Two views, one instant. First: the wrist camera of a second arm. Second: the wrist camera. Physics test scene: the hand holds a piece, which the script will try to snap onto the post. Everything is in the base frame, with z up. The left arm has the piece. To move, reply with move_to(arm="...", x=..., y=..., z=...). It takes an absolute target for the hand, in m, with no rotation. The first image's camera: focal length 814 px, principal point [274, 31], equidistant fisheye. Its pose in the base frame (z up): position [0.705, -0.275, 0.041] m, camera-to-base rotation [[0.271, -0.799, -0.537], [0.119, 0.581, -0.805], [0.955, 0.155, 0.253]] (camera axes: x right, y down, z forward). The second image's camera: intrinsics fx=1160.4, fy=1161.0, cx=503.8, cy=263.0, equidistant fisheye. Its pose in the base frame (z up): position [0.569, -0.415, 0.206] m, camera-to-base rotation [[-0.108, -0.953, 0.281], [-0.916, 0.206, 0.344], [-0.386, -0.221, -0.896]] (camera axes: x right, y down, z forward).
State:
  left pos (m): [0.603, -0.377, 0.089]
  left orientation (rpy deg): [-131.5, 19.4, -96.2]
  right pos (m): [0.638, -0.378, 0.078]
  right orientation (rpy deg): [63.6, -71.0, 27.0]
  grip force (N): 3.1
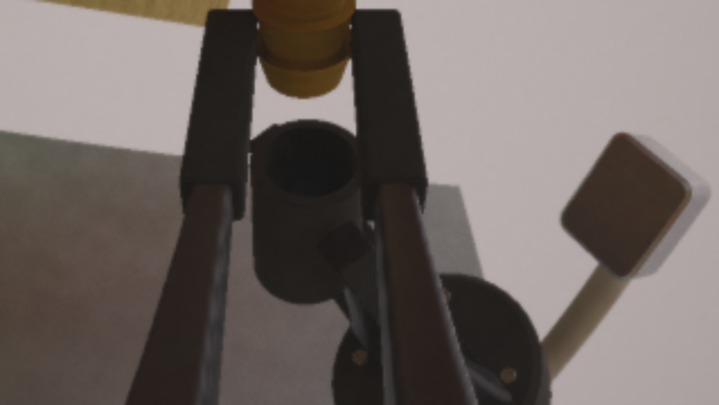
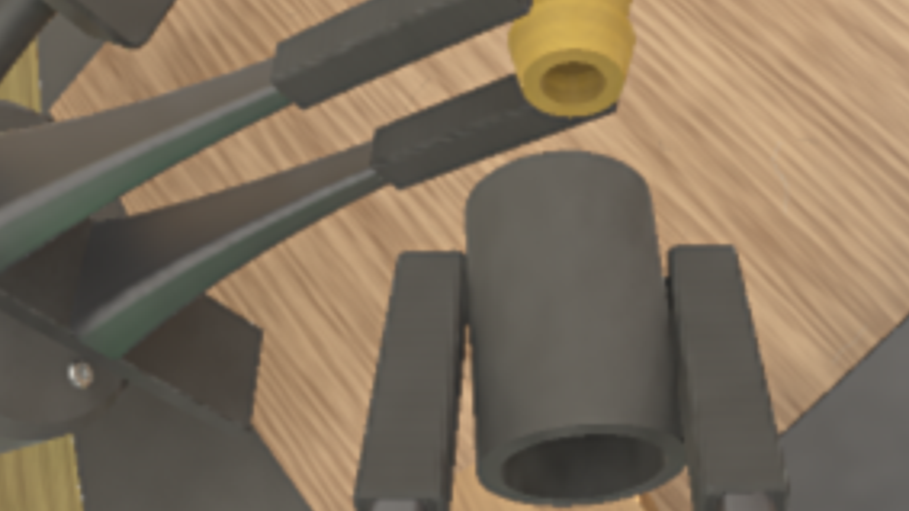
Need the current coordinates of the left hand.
[0.603, -0.377, 0.089]

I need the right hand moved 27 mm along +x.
move_to(arm="right", x=0.665, y=-0.378, z=0.078)

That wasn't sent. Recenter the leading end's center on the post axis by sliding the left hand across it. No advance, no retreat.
move_to(arm="left", x=0.603, y=-0.379, z=0.088)
